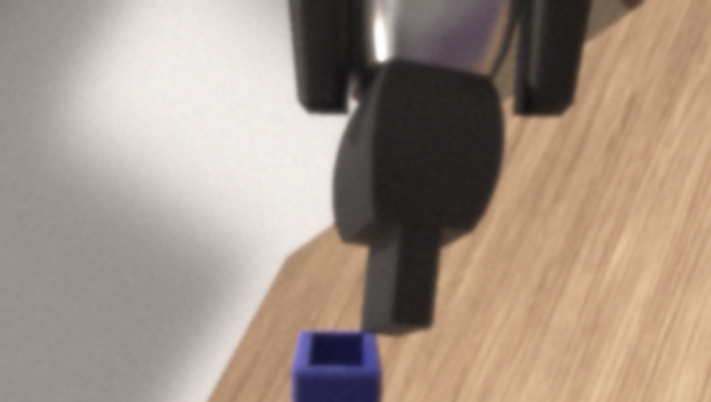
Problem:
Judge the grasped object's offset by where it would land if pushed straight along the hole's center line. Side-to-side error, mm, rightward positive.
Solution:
5 mm

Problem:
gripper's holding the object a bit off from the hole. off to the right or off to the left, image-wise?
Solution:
to the right

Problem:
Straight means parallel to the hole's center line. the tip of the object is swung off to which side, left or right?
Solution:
left

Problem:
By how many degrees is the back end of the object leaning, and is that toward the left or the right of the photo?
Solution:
5°, toward the right.

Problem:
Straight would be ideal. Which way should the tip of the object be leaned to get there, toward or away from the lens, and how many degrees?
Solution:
Away from the lens, 19°

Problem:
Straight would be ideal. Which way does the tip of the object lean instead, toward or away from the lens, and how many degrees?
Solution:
Toward the lens, 19°

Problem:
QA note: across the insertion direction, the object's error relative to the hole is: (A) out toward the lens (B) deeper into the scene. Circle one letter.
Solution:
A

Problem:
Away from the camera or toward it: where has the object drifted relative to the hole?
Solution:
Toward it
